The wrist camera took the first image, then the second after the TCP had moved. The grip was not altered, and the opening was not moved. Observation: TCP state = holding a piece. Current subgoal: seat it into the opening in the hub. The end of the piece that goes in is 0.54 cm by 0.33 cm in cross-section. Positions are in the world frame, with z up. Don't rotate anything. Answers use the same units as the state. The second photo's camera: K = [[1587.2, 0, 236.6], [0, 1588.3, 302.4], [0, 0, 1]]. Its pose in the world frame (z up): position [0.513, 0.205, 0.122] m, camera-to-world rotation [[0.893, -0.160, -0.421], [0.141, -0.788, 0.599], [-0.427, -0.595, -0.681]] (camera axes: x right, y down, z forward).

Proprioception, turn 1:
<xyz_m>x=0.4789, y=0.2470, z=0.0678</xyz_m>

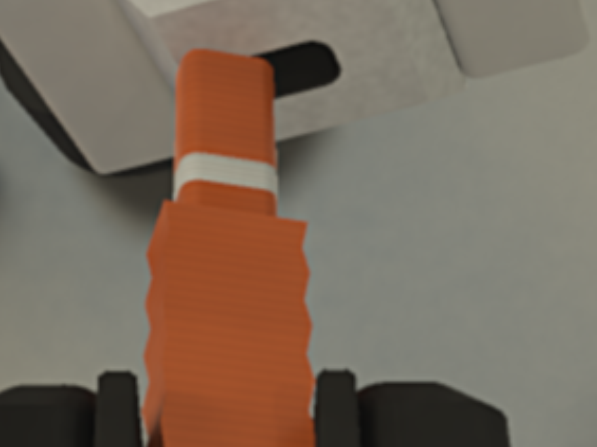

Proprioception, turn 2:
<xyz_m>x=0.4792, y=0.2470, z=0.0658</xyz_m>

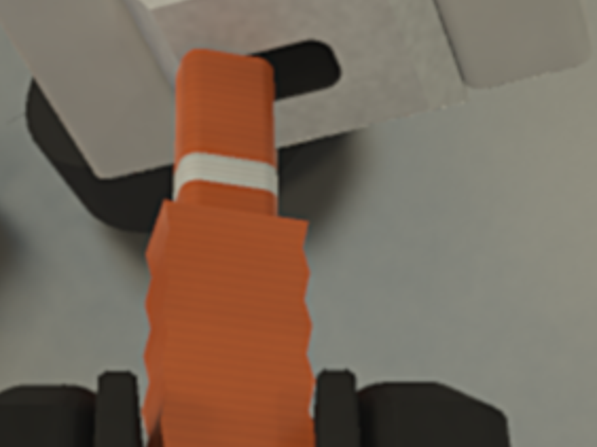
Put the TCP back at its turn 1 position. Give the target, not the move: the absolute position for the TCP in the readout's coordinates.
x=0.4789, y=0.2470, z=0.0678
